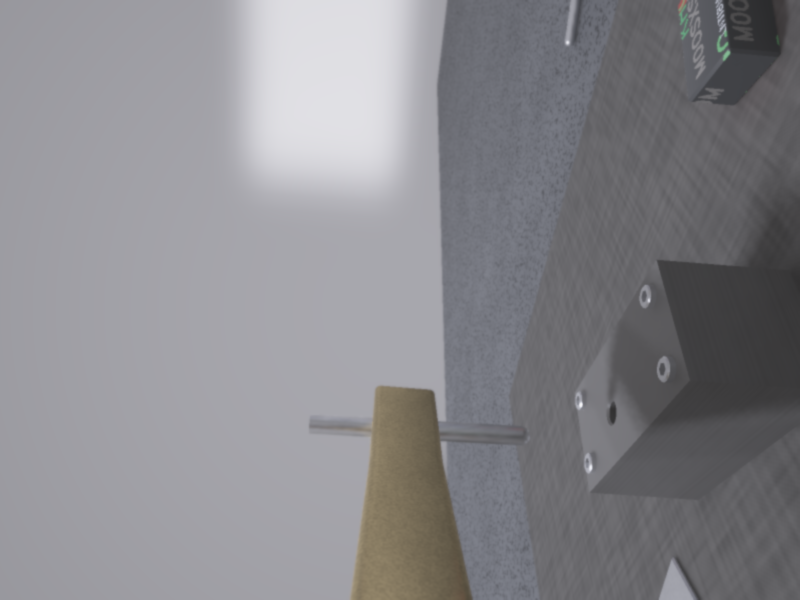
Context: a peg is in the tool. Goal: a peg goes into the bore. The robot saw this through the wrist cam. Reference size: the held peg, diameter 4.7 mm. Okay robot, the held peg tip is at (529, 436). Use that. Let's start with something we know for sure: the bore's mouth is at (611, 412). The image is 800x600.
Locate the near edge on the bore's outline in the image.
(615, 412)
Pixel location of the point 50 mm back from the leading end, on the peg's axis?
(321, 424)
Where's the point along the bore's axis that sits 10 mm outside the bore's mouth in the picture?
(569, 409)
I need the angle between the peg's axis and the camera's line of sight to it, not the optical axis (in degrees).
76.3°
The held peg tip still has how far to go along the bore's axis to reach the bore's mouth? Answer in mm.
18.1 mm
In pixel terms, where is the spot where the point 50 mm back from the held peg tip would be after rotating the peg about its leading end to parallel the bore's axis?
(321, 421)
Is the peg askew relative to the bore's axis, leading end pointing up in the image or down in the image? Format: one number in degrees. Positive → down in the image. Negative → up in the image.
-0.7
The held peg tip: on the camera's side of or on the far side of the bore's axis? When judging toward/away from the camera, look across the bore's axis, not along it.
Far side
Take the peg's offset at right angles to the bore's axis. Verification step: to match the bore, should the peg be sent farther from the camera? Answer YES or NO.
NO
